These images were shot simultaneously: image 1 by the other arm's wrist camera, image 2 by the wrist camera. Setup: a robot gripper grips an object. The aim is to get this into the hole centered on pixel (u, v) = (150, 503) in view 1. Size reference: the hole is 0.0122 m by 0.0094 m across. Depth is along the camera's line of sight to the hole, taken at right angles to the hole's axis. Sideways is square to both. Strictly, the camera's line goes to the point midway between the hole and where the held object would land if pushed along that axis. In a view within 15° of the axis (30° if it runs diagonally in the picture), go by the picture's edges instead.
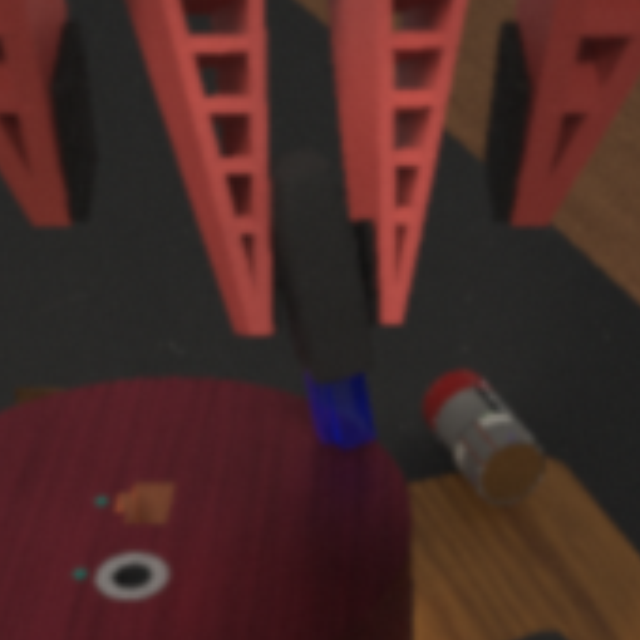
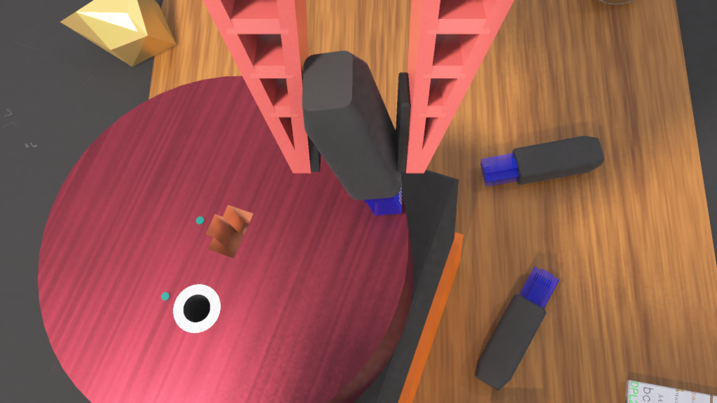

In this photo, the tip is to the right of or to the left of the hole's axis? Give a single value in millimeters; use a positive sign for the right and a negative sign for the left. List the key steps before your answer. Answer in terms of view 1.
Tip at (348, 430), hole at (150, 503)
Gap along the axis ≈ 0.9 mm
Pushed straight in, it lands at (348, 434)
Its miss has a component of 203.6 px to the right
Scale that way ≈ 5.61 px/mm
Offset = 203.6 / 5.61 = 36.3 mm
Final answer: +36.3

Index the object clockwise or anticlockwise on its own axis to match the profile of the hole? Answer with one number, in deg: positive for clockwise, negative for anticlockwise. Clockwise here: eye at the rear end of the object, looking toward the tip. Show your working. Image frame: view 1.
Across its tip, its midline runs from (326, 437) to (371, 422)
Matched to the hole, that would run from (325, 433) to (372, 427)
So it's rolled about 21° anticlockwise
Final answer: +21

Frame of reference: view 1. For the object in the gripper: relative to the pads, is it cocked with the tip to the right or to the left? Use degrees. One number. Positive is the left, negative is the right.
-14

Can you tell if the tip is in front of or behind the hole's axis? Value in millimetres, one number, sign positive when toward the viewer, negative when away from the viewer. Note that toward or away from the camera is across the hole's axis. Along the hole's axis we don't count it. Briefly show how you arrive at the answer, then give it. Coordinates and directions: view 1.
View 1: tip at (348, 430), hole at (150, 503)
View 2: tip at (388, 192), hole at (230, 231)
Let g be the gap along the axis, d the offset away from view 1's camera, and s the offset to the right in view 1
s ≈ 36.3 mm
In view 1 it looks 8.7 mm out along the axis: 0.82 g + 0.57 d - 0.05 s = 8.7
In view 2 it looks -33.0 mm across the axis (down is positive): -0.87 d - 0.5 s = -33.0
Solving: g = 1.0 mm, d = 17.1 mm
Final answer: -17.1

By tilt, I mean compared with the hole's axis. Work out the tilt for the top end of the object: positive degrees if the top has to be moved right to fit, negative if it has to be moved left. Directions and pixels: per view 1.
+8°

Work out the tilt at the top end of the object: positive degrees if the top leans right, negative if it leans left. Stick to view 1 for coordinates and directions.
-8°

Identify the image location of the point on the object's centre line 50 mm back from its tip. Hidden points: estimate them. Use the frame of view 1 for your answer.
(300, 181)

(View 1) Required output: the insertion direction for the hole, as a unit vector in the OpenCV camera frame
[0.05, 0.89, 0.45]

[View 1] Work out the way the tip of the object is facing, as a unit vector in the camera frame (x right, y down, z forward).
[0.18, 0.88, 0.44]

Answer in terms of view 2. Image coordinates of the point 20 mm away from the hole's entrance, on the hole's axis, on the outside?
(204, 205)

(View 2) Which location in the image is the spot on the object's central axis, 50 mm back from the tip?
(332, 89)

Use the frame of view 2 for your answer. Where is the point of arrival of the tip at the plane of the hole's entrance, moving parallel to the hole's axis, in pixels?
(388, 193)
